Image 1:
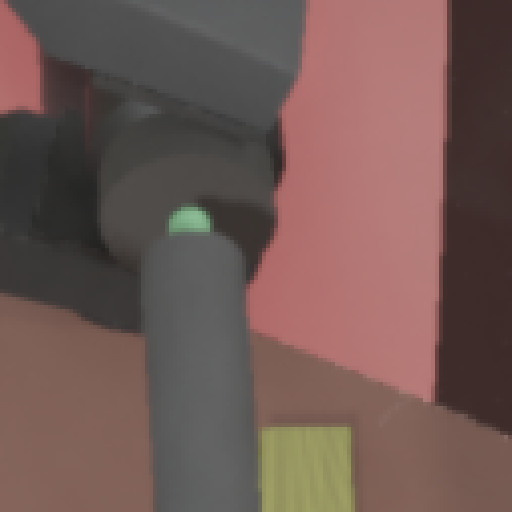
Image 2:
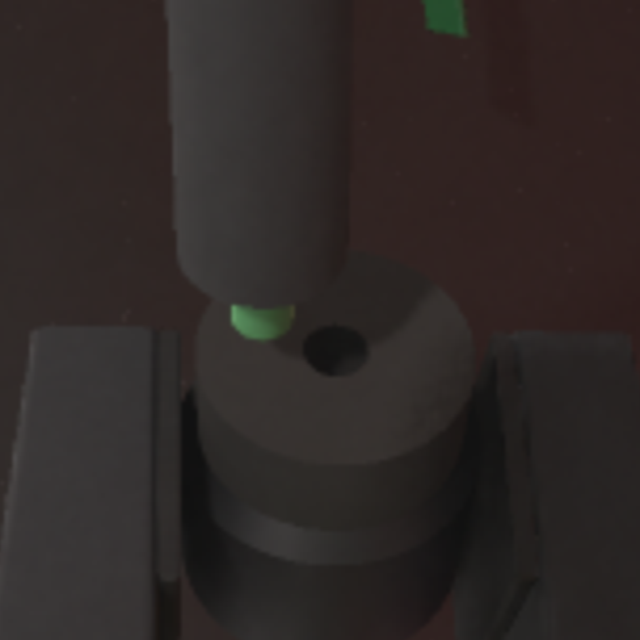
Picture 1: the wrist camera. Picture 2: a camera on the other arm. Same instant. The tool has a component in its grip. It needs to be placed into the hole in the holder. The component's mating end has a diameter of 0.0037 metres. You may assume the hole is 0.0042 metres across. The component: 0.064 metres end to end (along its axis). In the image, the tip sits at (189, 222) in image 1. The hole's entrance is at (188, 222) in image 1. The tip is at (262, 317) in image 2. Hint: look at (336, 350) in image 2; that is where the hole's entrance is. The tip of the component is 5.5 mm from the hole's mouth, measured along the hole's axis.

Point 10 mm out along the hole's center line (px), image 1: (192, 293)
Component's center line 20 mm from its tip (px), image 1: (199, 378)
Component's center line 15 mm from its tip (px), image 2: (261, 130)
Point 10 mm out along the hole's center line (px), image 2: (344, 241)
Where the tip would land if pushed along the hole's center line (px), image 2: (261, 375)
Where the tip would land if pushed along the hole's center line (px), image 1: (186, 184)
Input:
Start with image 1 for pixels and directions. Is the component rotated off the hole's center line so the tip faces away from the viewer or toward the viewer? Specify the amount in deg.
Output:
Away, 1°
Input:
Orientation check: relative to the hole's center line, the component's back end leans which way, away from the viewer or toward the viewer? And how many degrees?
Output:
Toward, 1°
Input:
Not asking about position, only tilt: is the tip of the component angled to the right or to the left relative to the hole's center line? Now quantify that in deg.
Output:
Left, 1°
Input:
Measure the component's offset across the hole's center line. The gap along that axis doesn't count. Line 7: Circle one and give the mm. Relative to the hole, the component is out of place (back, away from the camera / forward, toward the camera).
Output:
Forward, toward the camera, 5.1 mm
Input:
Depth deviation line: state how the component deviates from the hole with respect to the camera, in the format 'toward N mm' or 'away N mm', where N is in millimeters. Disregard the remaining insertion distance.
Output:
toward 5.1 mm
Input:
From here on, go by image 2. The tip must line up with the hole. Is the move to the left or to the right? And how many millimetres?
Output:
Right, 4.6 mm
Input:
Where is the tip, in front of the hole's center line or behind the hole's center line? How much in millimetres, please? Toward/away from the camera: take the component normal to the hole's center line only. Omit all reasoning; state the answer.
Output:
In front, 2.3 mm
